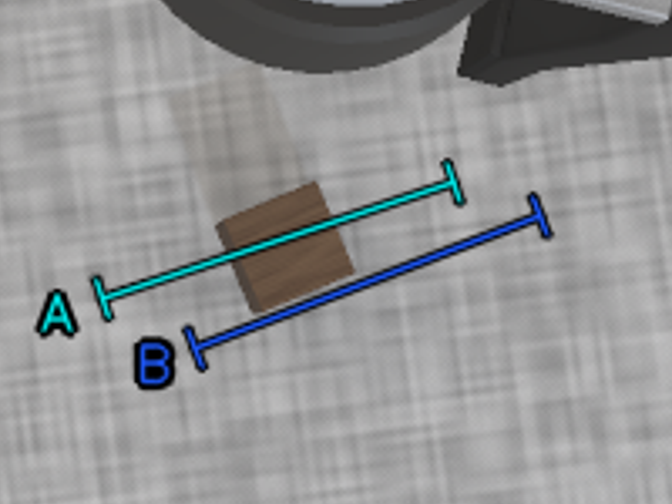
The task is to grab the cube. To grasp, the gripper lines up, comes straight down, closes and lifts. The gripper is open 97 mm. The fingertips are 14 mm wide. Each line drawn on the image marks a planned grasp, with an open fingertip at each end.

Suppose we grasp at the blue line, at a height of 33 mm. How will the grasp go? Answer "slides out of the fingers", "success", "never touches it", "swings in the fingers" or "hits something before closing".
never touches it
